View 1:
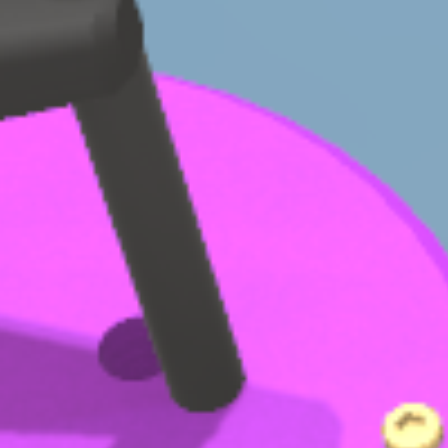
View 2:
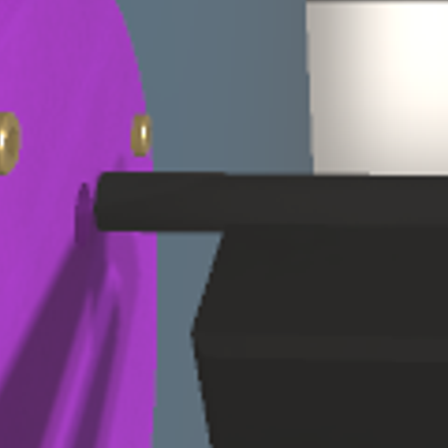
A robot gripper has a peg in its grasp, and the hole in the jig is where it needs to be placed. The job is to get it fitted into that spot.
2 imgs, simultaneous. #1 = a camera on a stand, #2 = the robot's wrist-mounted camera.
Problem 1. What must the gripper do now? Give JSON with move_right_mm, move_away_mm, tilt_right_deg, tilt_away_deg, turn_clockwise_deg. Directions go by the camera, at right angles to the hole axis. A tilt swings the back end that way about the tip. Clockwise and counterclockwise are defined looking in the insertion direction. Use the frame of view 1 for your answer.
{"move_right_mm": -4.5, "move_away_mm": 5.3, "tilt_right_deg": 2, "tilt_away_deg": -2, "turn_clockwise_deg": 0}
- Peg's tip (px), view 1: x=207, y=381
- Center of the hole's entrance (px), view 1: x=138, y=348
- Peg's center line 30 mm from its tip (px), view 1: x=126, y=133
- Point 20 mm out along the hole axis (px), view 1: x=92, y=190
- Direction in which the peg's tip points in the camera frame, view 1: [0.07, 0.63, 0.77]
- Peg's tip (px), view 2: x=102, y=201
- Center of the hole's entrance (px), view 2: x=82, y=216
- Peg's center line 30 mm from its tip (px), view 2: x=394, y=205
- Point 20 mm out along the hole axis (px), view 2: x=288, y=216
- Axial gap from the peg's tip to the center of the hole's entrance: 0.03 cm
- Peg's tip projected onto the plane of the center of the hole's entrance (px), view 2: x=99, y=201
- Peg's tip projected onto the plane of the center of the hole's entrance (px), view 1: x=207, y=383
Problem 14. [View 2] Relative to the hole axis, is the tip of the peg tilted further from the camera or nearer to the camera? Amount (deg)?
Further, 2.3°
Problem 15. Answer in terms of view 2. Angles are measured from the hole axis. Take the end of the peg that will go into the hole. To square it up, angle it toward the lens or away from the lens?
Toward the lens
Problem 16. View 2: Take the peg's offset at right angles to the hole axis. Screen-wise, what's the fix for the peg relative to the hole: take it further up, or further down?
Take it further down on the screen.
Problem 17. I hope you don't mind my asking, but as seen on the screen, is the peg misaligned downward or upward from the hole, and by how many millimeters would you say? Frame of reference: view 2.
Upward, 1.5 mm
